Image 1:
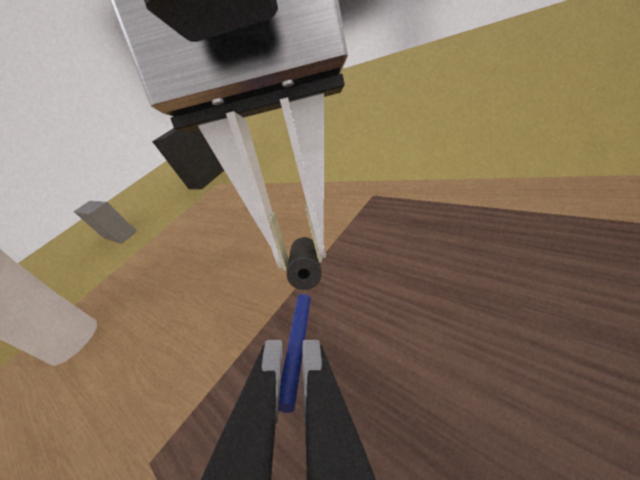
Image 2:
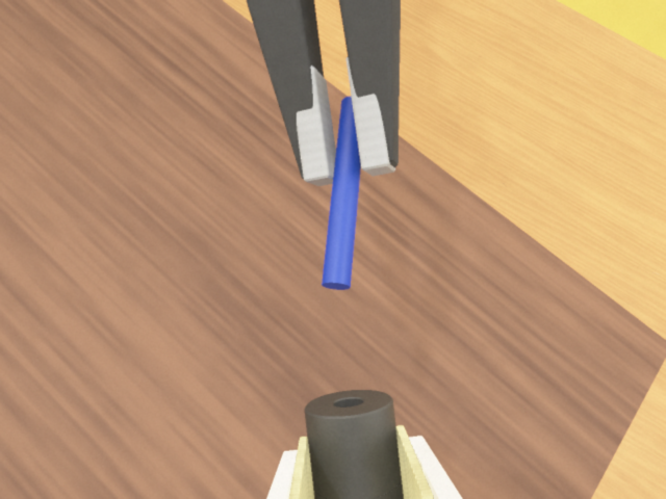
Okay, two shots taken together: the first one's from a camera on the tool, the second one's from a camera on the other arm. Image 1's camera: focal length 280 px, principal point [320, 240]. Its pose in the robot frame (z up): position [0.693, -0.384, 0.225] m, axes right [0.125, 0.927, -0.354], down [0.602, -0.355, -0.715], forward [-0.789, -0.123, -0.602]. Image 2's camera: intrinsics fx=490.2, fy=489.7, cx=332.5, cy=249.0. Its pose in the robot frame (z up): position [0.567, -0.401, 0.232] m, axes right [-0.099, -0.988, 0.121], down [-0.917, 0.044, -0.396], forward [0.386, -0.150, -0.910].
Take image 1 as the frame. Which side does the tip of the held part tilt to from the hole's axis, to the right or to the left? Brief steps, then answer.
Tip at [304, 298]
30 mm back along its center line: [294, 355]
If it were straight, that would be at [303, 336]
The difference has a component of 9.0 px to the left
At about 2.59 px/mm, that's 9.0 / 2.59 = 3.5 mm
Its rear end leans asin(3.5 / 30) = 7° that way, so its tip points to the right
Answer: right

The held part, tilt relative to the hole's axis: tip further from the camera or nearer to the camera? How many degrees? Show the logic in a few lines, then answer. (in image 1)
If it were straight, the held part would be seen about 28° from end-on
It's seen about 48° from end-on
Its rear end leans 48 - 28 = 20° further from the camera, so its tip points nearer to the camera
Answer: nearer, 20°

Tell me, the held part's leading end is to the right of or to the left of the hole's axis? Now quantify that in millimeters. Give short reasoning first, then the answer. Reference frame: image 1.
Tip at [304, 298], hole at [303, 274]
Gap along the axis ≈ 26.2 mm
Pushed straight in, it lands at [304, 276]
Its miss has a component of 0.5 px to the right
Scale that way ≈ 1.76 px/mm
Offset = 0.5 / 1.76 = 0.3 mm
Answer: right, 0.3 mm

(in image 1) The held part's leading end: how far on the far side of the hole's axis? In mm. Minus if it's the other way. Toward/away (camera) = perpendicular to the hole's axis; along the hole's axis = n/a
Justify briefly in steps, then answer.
Image 1: tip at [304, 298], hole at [303, 274]
Image 2: tip at [335, 286], hole at [348, 402]
Let g be the gap along the axis, d the offset away from image 1's camera, and s the offset to the right in image 1
s ≈ 0.3 mm
In image 1 it looks 11.6 mm out along the axis: 0.39 g + 0.92 d = 11.6
In image 2 it looks 25.5 mm out along the axis: 0.96 g + 0.27 d + 0.07 s = 25.5
Solving: g = 26.1 mm, d = 1.5 mm
Answer: +1.5
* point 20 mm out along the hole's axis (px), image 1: [303, 290]
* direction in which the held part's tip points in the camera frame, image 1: [0.08, -0.58, 0.81]
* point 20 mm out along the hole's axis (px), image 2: [338, 313]
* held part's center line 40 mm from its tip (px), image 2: [350, 134]
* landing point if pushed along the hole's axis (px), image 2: [348, 399]

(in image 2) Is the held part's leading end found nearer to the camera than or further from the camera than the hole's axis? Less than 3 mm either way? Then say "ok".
ok

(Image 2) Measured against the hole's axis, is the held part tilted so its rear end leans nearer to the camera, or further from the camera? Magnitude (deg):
further, 18°

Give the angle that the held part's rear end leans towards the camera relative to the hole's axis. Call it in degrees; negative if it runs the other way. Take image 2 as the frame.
-18
